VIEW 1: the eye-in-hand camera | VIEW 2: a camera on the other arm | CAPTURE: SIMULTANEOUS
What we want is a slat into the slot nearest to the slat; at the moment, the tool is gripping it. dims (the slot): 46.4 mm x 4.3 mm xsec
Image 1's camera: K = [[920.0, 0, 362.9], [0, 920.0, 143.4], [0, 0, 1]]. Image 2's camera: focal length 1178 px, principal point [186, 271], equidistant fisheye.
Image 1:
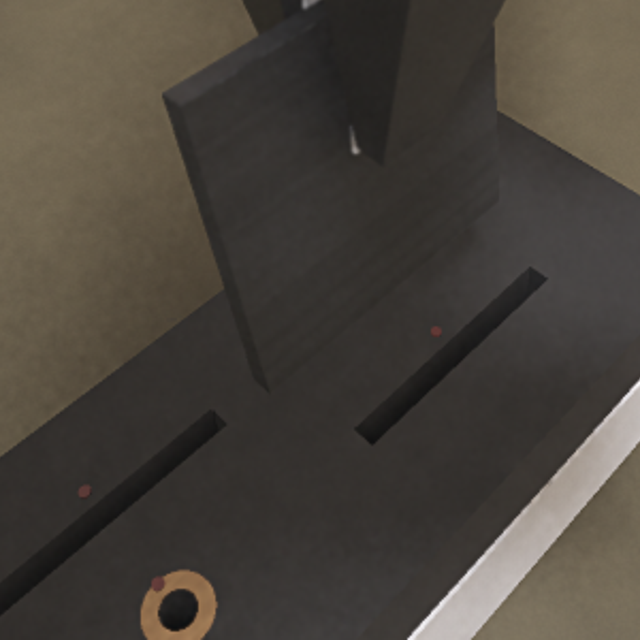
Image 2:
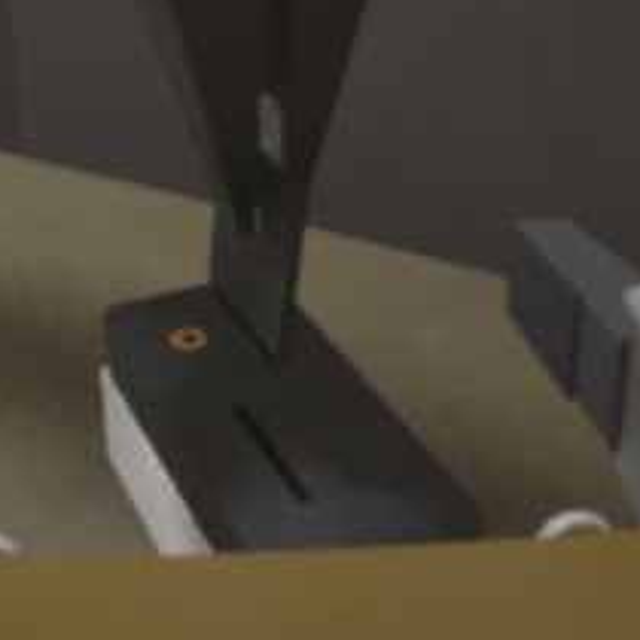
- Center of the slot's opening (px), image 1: [457, 349]
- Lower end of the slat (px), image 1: [386, 284]
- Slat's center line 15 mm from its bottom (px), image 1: [374, 208]
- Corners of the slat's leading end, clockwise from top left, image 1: [254, 380], [482, 192], [499, 202], [270, 395]
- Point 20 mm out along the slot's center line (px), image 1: [460, 280]
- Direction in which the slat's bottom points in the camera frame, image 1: [0.12, 0.76, 0.64]
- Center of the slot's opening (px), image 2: [269, 450]
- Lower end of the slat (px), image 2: [245, 316]
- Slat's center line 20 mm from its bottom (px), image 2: [253, 250]
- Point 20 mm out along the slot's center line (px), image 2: [270, 393]
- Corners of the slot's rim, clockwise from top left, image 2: [229, 406], [243, 402], [314, 499], [299, 504]
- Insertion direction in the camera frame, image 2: [0.03, 0.86, 0.52]
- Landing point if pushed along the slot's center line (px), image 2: [246, 417]
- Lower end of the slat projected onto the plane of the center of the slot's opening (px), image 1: [391, 409]

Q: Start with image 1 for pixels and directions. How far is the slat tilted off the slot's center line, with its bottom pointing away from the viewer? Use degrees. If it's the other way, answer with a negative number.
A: -4.4

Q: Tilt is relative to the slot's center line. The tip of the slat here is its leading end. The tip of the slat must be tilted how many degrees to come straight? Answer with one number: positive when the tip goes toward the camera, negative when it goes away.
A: -4.4°

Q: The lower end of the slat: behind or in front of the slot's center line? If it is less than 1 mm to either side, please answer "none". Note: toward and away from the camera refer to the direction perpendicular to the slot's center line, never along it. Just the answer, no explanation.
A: In front

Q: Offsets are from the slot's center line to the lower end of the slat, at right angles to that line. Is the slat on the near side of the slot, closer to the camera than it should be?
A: Yes

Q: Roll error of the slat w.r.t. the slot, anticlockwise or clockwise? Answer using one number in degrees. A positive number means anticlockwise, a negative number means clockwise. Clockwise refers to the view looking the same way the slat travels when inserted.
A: -0.1

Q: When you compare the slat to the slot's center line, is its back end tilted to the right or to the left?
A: Left

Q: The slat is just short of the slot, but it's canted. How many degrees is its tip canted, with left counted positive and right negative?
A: -4.5°

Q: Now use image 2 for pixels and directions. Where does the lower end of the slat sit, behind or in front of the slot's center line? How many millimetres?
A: 15 mm behind

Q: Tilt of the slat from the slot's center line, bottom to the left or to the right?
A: Left

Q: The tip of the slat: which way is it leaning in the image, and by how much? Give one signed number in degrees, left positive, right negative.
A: 5.8°
